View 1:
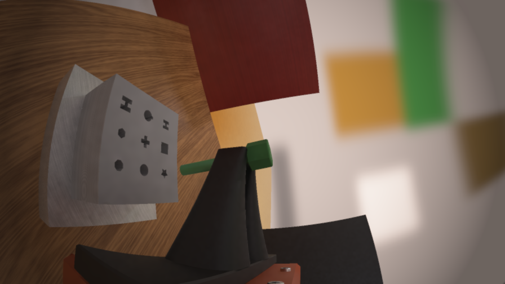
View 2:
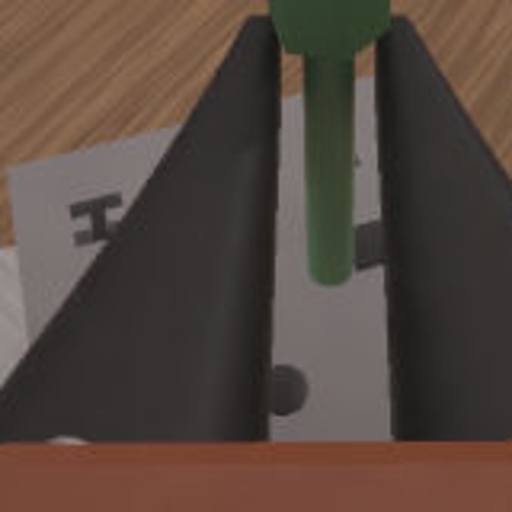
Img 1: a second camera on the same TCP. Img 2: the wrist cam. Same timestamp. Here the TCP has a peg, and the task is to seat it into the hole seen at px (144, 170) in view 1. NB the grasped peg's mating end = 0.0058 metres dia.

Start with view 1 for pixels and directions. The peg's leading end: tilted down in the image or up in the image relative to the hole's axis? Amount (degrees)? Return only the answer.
4 degrees down

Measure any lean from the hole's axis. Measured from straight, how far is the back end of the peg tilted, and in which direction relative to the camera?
2°, away from the camera

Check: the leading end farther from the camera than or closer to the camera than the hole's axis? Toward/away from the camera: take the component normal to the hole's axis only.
farther

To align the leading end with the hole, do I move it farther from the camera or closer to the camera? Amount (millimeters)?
6.0 mm closer
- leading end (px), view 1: (182, 170)
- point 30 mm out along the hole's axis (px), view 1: (185, 165)
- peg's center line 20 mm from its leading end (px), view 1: (216, 163)
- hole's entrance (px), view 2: (282, 389)
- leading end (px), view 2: (330, 266)
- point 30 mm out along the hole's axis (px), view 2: (276, 241)
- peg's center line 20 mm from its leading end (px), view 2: (329, 141)
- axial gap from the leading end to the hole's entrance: 23.9 mm
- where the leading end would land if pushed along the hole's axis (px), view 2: (331, 382)
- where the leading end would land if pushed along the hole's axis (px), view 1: (151, 173)

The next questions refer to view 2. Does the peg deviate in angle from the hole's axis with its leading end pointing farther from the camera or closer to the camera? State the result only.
closer
